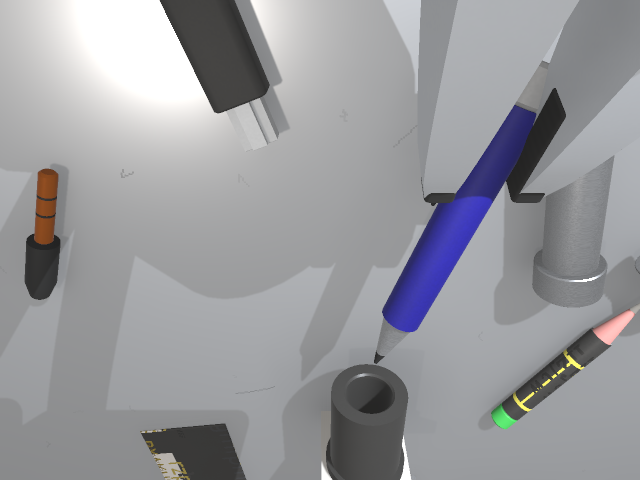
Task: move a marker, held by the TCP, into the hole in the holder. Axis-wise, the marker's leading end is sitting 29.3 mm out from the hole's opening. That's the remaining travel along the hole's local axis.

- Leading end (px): [375, 362]
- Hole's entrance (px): [369, 392]
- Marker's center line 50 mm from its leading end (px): [439, 248]
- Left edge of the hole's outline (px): [346, 389]
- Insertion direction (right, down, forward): [0.00, 0.86, 0.52]
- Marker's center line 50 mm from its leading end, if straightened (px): [385, 240]

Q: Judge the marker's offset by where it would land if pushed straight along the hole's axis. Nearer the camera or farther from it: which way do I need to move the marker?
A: Farther from it.

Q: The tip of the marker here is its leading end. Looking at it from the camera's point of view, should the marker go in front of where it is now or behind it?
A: behind

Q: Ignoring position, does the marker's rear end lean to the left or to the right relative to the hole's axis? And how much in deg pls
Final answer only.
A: Right, 18.7°

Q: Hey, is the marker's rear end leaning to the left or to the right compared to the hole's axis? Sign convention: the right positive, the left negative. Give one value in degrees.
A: 18.7

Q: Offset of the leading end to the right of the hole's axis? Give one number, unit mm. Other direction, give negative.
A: 1.4
